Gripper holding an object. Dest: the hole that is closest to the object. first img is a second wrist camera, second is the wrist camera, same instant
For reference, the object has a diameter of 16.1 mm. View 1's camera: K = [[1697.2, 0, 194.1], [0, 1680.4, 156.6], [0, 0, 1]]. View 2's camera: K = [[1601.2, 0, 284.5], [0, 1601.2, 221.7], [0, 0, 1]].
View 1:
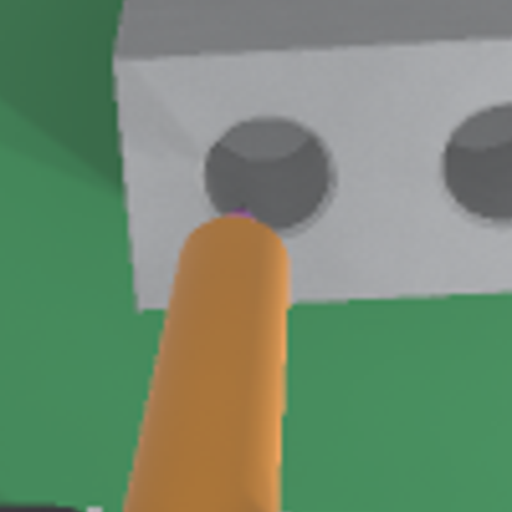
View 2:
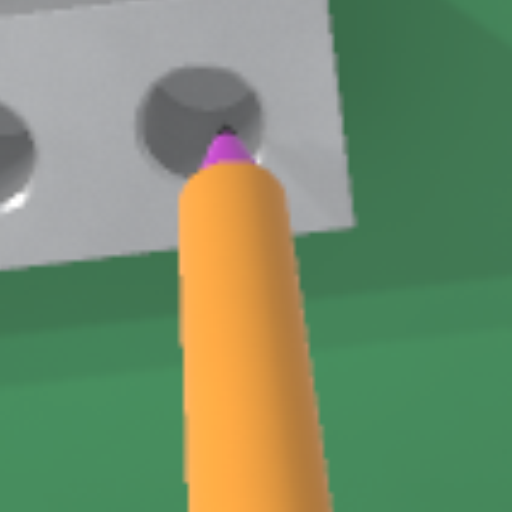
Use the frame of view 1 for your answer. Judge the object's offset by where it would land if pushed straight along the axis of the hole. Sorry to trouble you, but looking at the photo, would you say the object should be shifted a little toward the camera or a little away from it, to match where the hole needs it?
toward

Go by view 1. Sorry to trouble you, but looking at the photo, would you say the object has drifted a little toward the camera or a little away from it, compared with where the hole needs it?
away

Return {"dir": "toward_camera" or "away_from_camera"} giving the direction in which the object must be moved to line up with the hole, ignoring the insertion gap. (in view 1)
{"dir": "toward_camera"}

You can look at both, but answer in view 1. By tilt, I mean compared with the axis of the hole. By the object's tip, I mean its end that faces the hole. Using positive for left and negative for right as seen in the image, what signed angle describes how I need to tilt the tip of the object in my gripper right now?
3°

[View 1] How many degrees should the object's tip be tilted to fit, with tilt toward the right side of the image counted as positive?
-3°

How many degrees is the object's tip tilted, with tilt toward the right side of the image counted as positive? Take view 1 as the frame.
3°

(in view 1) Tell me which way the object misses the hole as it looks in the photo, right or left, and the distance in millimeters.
Left, 4 millimeters

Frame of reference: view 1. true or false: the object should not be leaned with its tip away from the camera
true
